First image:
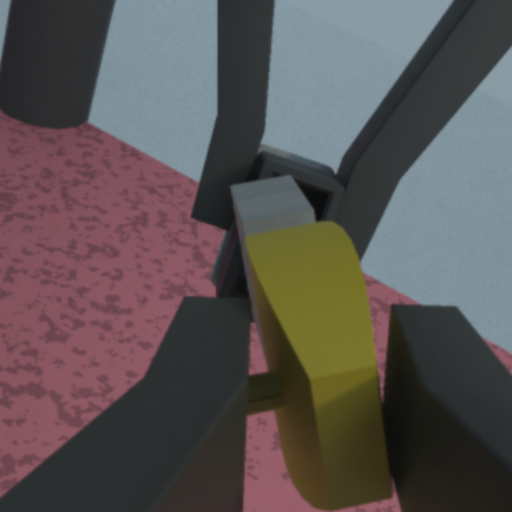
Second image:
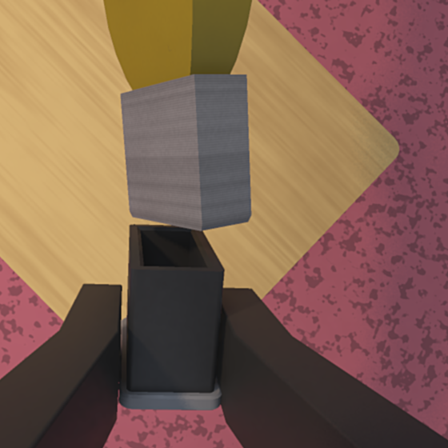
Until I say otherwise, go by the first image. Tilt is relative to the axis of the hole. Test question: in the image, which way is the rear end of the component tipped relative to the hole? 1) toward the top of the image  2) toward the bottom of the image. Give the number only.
2
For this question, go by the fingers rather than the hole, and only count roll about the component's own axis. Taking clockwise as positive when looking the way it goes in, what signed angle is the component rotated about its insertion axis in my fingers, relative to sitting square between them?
-11.4°
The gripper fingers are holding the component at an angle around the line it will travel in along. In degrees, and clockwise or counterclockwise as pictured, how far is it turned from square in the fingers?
11.4 degrees, counterclockwise
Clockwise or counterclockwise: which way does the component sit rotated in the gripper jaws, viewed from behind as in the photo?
Counterclockwise
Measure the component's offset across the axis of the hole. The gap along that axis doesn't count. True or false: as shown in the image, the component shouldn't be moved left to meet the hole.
True
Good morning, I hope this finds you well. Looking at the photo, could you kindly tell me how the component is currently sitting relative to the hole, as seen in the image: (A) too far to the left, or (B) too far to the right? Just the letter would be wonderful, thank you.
A
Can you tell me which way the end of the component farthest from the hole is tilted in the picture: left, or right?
Right
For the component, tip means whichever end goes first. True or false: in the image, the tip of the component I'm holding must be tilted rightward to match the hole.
True
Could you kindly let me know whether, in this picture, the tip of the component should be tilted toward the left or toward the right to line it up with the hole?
The tip should be tilted toward the right.
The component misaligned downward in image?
No
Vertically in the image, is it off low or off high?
High
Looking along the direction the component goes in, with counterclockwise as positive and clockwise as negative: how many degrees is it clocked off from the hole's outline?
28.5°
